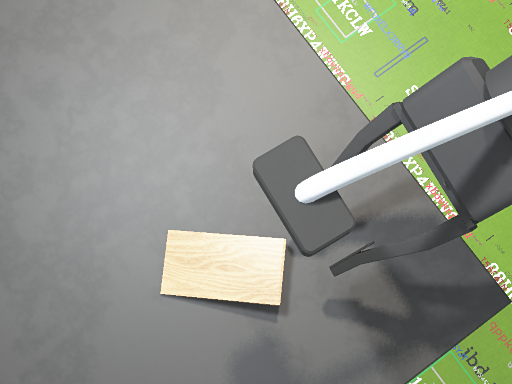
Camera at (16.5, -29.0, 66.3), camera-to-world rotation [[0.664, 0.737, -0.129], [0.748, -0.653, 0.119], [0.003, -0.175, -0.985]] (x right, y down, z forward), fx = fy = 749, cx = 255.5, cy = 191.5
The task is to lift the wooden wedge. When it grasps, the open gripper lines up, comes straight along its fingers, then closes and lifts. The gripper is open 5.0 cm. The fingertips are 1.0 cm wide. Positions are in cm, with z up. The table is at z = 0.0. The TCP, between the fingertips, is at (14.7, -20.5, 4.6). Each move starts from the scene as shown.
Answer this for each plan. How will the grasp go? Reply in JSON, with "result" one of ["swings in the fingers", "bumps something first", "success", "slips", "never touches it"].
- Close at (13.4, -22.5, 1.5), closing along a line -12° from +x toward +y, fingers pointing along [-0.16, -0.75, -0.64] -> {"result": "slips"}
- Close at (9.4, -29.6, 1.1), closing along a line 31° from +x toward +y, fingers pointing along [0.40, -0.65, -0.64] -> {"result": "bumps something first"}
